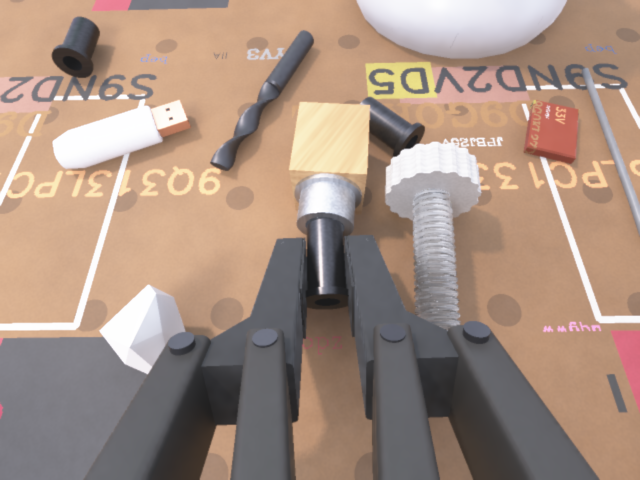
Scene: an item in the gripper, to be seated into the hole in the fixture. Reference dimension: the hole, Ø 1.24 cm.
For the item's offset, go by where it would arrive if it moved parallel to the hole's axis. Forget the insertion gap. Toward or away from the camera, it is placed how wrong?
Too much toward the camera

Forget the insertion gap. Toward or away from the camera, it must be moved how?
Away from the camera

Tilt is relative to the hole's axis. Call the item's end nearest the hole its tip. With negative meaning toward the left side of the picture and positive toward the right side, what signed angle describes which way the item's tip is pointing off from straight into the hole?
-6.9°
